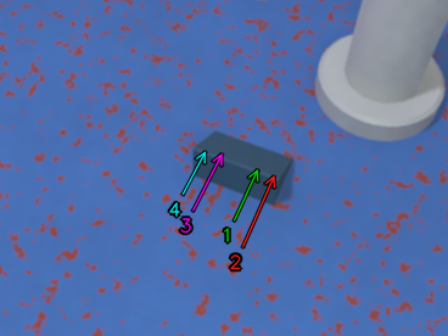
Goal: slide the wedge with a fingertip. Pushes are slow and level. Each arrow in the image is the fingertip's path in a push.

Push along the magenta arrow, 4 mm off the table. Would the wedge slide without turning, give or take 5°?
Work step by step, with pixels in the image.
The push goes from (193, 210) to (221, 154).
In the image, it goes mostly up.
The center of mass is at (241, 165). Projected to the push's height, it's at (240, 170).
The push's line passes left of the center of mass.
Pushing up, left of the center of mass, turns it clockwise.
Answer: No.
